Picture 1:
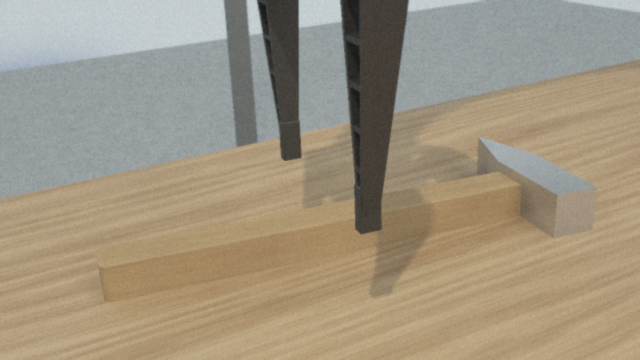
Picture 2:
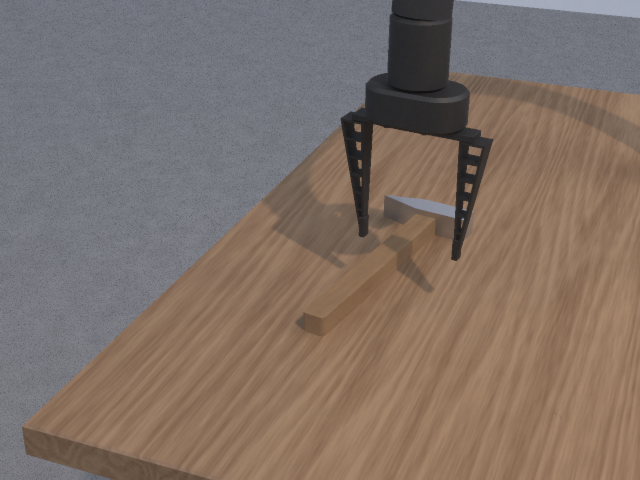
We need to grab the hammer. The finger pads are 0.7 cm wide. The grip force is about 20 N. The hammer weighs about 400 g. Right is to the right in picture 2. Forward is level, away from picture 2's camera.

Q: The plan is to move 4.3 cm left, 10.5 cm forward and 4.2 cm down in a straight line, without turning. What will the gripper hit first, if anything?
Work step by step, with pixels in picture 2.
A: Path of the gripper's tip: [408, 246] to [355, 235]
Height above the table: 4.9 cm to 0.7 cm
After 9.4 cm, a finger hits the hammer at [407, 244].
Answer: The hammer
